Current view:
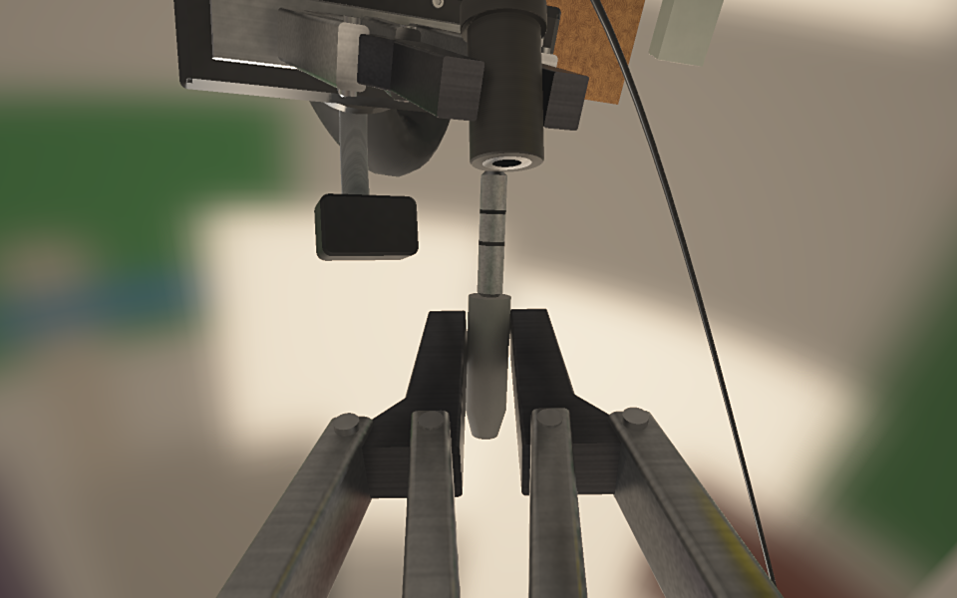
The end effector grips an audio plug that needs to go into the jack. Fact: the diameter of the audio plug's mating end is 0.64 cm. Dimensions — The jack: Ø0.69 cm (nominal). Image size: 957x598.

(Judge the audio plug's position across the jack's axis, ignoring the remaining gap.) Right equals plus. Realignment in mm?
3.0 mm

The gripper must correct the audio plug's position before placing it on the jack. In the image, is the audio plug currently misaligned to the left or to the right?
To the left

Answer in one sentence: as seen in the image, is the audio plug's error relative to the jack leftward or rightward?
Its error is leftward.

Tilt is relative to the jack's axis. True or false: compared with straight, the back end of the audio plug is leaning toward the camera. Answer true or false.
false

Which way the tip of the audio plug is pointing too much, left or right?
It points too much to the right.

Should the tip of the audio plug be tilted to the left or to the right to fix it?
The tip should be tilted to the left.

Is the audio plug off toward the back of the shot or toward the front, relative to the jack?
Toward the back

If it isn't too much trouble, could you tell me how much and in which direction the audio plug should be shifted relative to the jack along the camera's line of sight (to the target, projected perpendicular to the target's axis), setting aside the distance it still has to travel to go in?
2.9 mm toward the camera

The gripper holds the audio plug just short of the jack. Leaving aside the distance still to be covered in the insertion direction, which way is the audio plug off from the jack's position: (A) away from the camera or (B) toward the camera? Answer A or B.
A
